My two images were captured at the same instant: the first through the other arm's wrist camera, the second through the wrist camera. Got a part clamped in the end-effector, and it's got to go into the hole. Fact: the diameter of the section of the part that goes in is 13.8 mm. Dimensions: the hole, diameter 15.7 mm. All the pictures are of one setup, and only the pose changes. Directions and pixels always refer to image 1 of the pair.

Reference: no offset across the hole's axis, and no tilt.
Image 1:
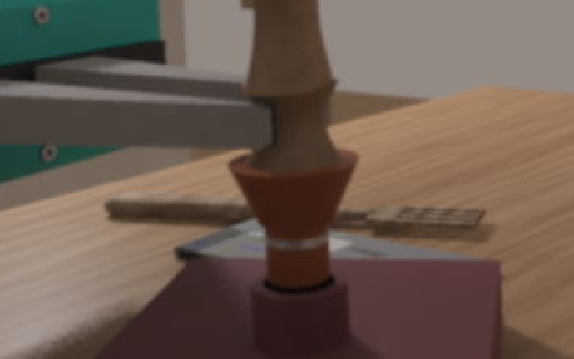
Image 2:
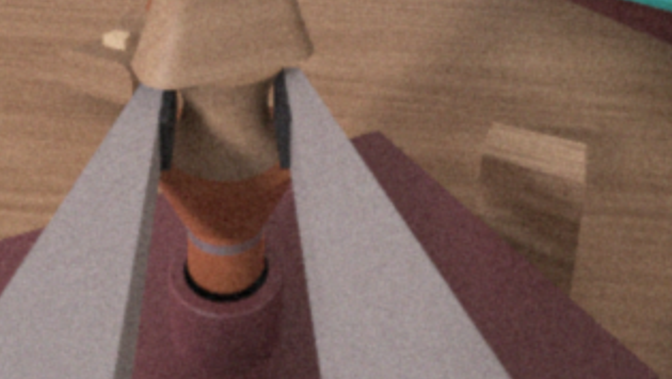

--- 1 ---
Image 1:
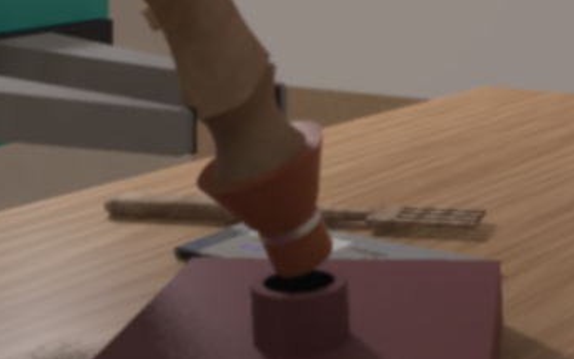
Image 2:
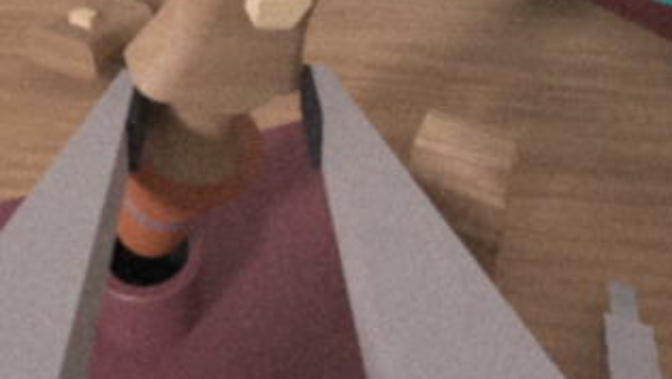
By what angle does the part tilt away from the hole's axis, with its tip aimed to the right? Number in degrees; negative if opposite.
+19.3

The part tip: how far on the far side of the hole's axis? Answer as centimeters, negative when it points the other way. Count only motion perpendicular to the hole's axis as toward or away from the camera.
-0.11

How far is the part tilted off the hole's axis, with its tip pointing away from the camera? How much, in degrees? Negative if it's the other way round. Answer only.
+9.8

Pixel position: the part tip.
(304, 258)

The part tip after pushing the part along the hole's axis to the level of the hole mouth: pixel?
(305, 282)

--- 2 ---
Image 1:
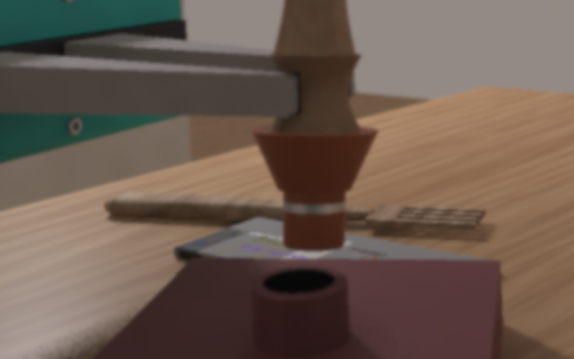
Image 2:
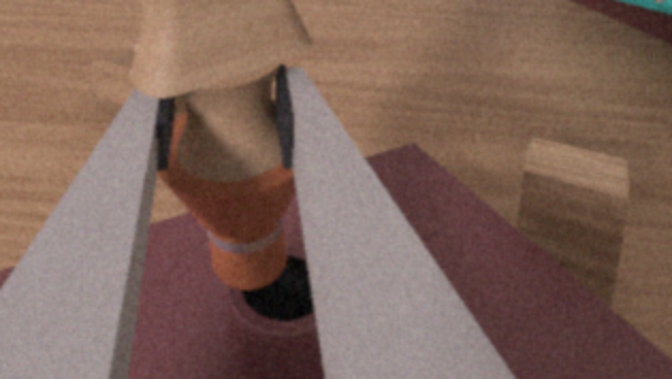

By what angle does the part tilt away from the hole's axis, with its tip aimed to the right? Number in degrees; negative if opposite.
-3.2

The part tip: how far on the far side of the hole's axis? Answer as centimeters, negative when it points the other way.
+0.50

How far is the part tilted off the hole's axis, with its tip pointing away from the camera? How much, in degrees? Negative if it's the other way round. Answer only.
-5.7

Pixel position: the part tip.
(313, 245)

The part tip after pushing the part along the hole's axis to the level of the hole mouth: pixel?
(315, 272)

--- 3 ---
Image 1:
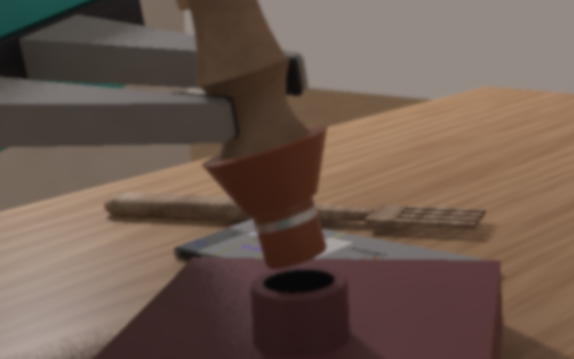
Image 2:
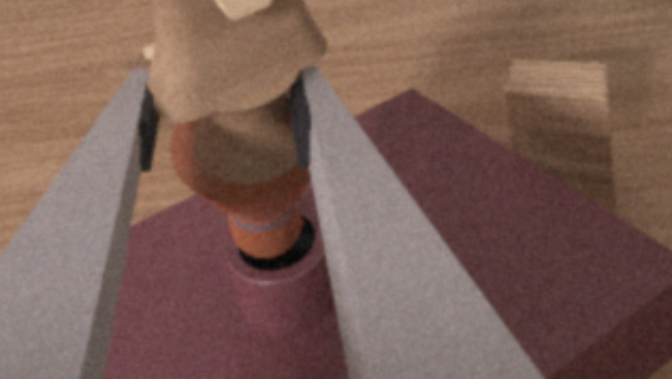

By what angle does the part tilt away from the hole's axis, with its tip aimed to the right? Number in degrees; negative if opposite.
+13.5

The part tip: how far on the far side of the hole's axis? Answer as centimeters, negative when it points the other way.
+0.16

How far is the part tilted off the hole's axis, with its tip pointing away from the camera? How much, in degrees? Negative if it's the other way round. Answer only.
-5.0

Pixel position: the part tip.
(297, 257)

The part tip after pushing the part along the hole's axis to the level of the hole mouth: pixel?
(298, 278)
